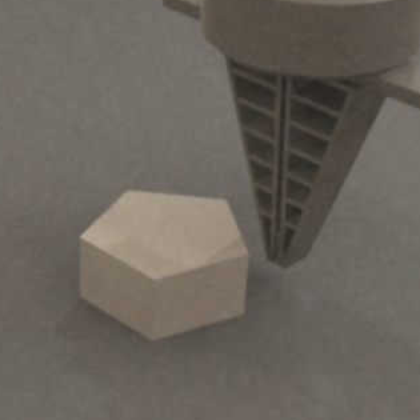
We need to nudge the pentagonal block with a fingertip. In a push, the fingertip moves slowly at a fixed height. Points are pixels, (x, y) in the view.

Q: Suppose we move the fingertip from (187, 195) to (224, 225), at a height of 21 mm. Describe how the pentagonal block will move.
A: It slides, and turns clockwise by about 25° (seen from above).

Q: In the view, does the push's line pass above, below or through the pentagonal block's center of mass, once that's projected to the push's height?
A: Above it

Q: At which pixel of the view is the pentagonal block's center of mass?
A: (166, 261)
